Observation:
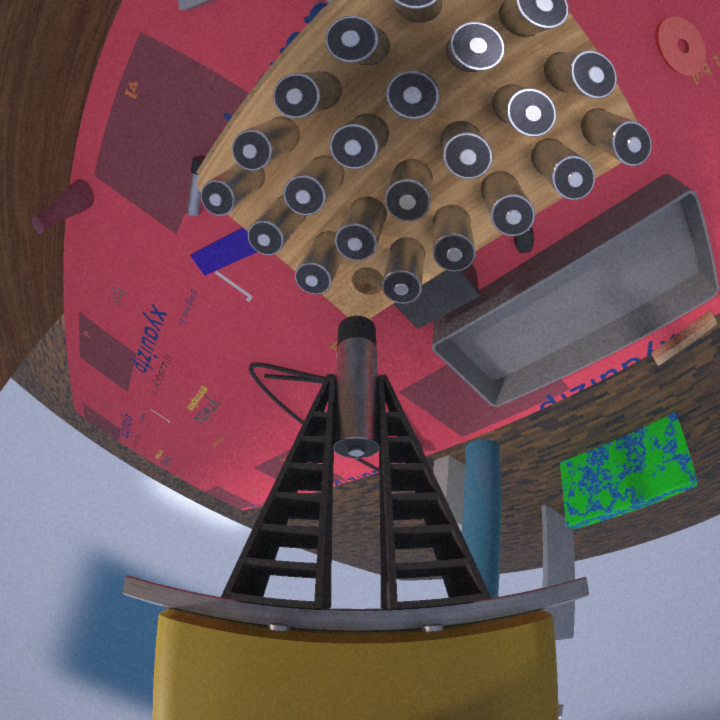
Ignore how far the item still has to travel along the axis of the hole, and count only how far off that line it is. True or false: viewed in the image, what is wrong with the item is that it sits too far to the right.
True

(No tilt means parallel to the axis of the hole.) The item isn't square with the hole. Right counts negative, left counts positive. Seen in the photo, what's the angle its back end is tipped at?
-11°

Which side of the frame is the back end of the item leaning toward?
Right

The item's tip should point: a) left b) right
b
